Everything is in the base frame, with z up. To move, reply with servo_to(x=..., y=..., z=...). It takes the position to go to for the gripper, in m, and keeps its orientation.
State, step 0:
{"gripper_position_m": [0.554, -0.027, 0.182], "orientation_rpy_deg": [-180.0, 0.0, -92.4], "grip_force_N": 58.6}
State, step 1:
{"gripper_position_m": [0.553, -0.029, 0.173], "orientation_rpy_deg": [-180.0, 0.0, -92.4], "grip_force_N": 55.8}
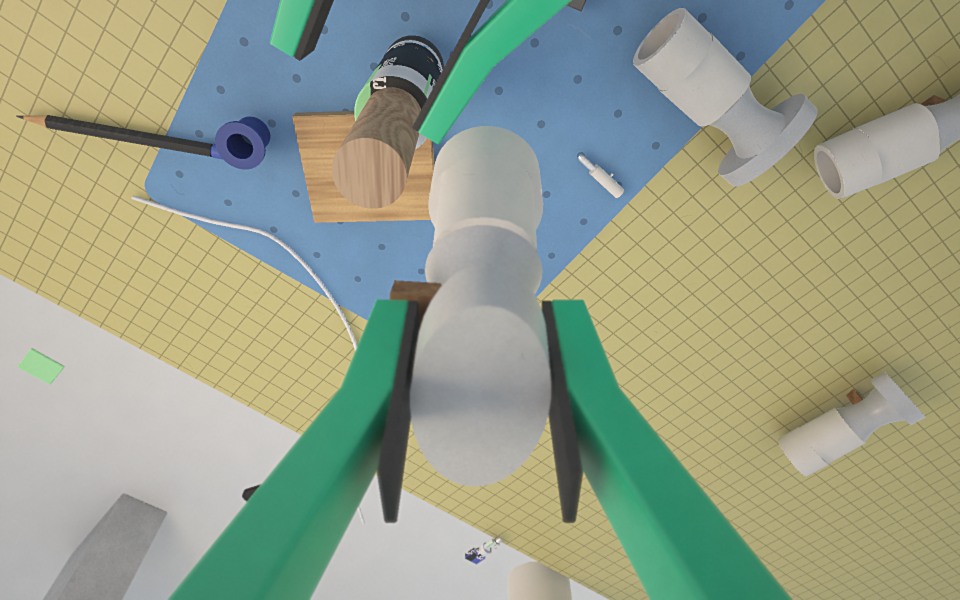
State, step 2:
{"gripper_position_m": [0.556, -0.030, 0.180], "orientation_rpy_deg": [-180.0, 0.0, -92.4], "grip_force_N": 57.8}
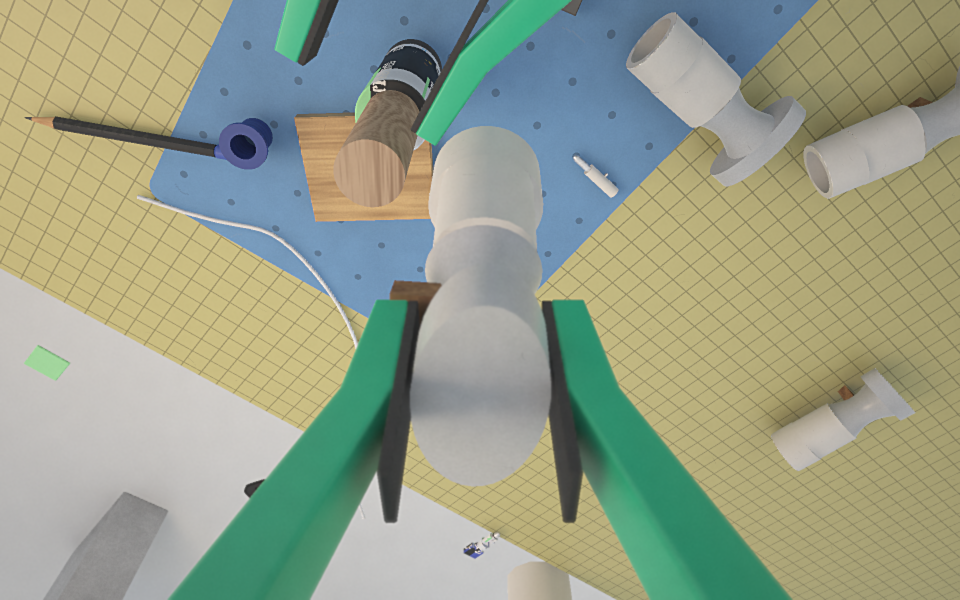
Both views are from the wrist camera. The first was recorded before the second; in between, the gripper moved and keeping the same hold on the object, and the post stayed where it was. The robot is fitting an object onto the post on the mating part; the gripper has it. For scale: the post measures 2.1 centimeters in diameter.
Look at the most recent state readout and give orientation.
[-180.0, 0.0, -92.4]
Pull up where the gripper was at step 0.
[0.554, -0.027, 0.182]
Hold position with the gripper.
servo_to(x=0.556, y=-0.030, z=0.180)
